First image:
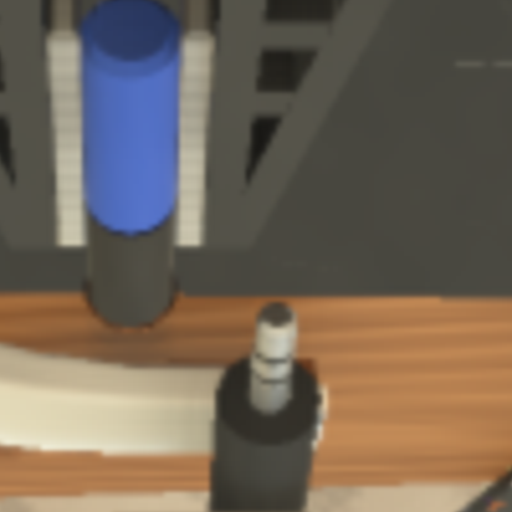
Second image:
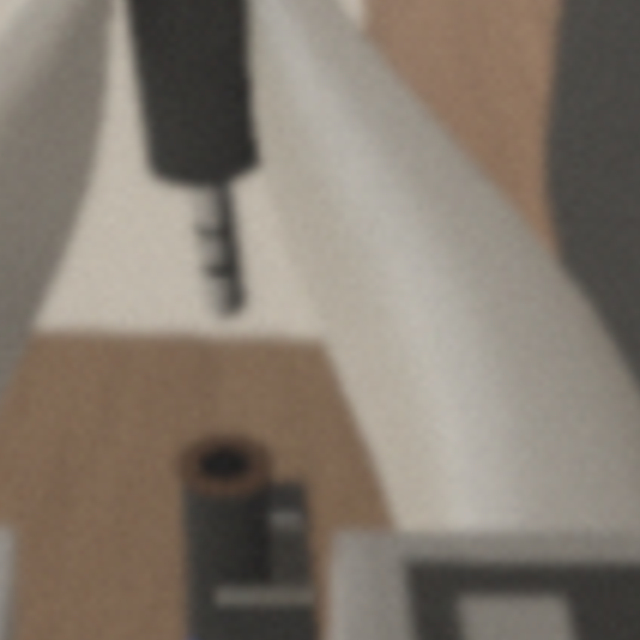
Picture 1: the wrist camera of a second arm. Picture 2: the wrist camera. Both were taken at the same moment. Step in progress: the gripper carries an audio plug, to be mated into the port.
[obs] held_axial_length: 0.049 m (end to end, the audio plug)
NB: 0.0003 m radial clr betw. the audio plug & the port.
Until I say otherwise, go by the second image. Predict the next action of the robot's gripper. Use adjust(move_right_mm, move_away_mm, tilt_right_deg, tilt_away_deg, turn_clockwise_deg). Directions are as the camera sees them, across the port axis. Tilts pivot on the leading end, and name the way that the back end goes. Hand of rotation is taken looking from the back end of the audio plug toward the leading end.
adjust(-0.4, -12.4, 5, 0, 0)
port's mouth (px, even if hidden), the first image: (130, 289)
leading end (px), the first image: (277, 315)
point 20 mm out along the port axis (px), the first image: (130, 391)
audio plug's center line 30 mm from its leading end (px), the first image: (259, 480)
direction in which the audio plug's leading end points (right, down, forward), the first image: [0.00, -0.58, -0.81]
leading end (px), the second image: (227, 310)
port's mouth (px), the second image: (225, 464)
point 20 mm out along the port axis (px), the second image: (219, 235)
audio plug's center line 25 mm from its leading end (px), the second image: (190, 31)
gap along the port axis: 5.6 mm
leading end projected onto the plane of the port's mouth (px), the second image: (228, 370)
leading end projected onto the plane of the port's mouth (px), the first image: (281, 285)
